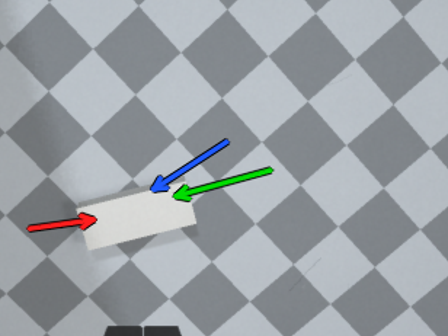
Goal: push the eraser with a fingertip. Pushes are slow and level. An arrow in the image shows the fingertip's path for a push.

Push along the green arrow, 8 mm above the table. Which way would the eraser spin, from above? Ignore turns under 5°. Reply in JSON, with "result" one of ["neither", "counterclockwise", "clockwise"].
{"result": "neither"}
